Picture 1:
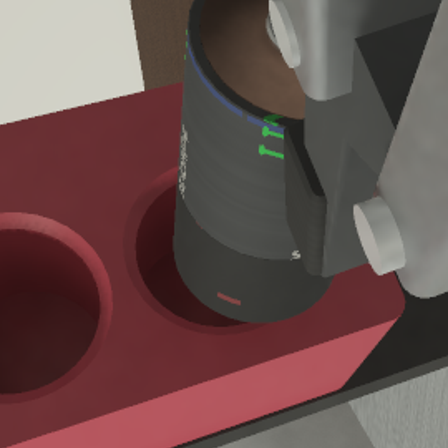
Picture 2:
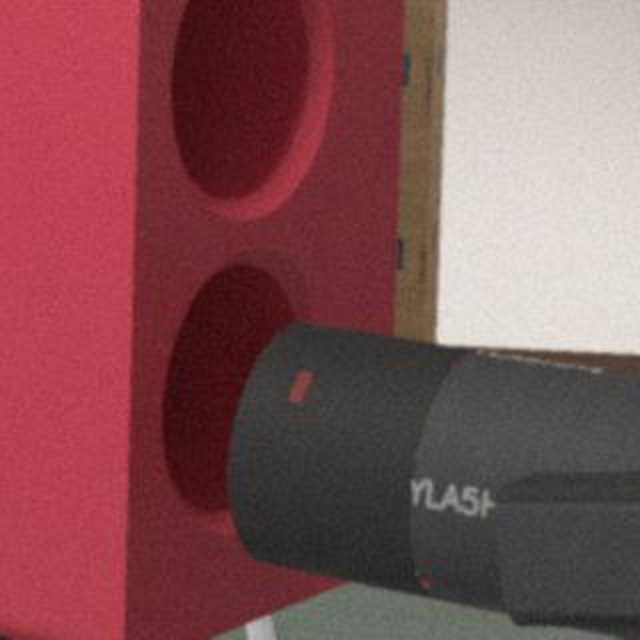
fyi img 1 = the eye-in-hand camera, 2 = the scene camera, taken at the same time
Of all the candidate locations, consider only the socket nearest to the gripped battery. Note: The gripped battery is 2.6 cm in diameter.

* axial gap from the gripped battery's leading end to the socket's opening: 8.9 mm
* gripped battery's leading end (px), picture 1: [256, 248]
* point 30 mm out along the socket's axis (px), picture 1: [236, 160]
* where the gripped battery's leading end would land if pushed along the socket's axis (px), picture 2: [216, 429]
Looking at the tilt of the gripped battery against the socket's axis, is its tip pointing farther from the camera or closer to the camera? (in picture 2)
closer
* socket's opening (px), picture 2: [246, 390]
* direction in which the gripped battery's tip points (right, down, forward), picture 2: [-0.89, -0.10, 0.45]
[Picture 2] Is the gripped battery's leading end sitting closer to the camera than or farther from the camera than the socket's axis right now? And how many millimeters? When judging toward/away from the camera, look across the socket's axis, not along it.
4.6 mm closer
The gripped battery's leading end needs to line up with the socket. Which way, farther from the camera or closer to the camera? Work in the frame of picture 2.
farther
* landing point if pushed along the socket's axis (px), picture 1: [250, 268]
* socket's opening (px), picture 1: [219, 244]
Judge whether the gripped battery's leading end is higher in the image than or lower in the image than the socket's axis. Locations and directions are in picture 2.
lower
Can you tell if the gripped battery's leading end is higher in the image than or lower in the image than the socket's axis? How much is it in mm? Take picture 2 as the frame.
4.8 mm lower
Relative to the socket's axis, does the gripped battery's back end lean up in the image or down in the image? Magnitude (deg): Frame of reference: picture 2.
0 deg
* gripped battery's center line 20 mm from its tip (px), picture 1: [272, 180]
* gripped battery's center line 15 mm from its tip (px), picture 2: [411, 465]
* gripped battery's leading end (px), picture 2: [284, 442]
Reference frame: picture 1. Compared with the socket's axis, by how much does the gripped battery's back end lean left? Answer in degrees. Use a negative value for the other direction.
+1
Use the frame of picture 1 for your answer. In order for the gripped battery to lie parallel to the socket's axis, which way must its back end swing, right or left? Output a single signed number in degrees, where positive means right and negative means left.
+1
